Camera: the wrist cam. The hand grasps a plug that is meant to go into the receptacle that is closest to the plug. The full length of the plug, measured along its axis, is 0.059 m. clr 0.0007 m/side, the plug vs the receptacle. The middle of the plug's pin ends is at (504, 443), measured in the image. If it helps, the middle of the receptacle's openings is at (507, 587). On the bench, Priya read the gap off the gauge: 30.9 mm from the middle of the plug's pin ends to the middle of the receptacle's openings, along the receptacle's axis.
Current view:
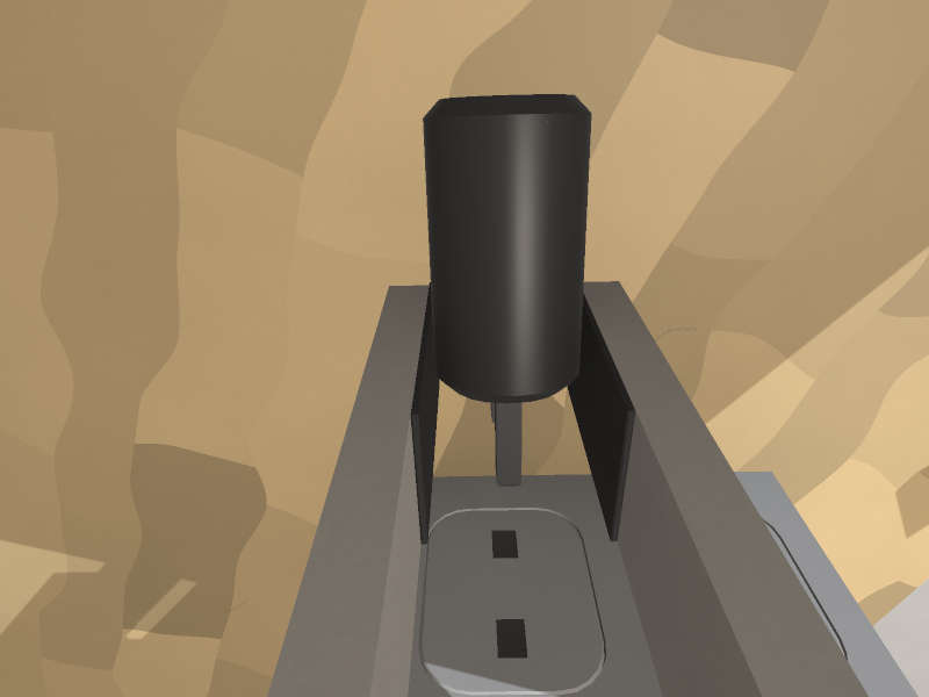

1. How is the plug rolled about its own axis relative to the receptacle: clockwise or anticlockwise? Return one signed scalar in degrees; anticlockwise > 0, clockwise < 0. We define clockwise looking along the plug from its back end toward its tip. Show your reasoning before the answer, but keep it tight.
Across its tip, its midline runs from (493, 444) to (514, 443)
Matched to the receptacle, that would run from (493, 444) to (514, 443)
So it's rolled about 0°
=> 0

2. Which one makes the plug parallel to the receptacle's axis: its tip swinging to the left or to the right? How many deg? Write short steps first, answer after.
Tip at (504, 443)
50 mm back along its center line: (503, 162)
If it were straight, that would be at (508, 171)
The difference has a component of 5.3 px to the left
At about 6.71 px/mm, that's 5.3 / 6.71 = 0.8 mm
Its back end leans asin(0.8 / 50) = 1° that way, so its tip points to the right
=> 1° left

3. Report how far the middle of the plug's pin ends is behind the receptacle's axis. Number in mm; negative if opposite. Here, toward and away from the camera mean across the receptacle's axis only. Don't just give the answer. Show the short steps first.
Tip at (504, 443), receptacle at (507, 587)
Gap along the axis ≈ 30.9 mm
Pushed straight in, it lands at (502, 556)
Its miss has a component of 30.1 px away from the viewer
Scale that way ≈ 4.02 px/mm
Offset = 30.1 / 4.02 = 7.5 mm
=> 7.5

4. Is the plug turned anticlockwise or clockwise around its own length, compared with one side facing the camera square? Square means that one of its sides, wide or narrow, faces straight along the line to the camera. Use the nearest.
anticlockwise

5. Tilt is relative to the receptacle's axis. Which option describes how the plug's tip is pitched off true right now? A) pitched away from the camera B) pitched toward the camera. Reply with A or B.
B

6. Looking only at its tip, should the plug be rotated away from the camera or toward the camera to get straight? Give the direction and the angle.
Away from the camera, 10°

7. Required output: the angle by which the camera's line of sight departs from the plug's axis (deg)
60

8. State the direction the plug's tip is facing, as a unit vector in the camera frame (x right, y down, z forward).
[0.03, 0.93, 0.36]

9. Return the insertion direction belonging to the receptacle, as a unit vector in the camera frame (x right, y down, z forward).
[0.02, 0.86, 0.51]

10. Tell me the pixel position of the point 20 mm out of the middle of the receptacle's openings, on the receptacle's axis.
(509, 516)

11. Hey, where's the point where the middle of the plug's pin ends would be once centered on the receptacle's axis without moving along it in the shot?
(510, 471)
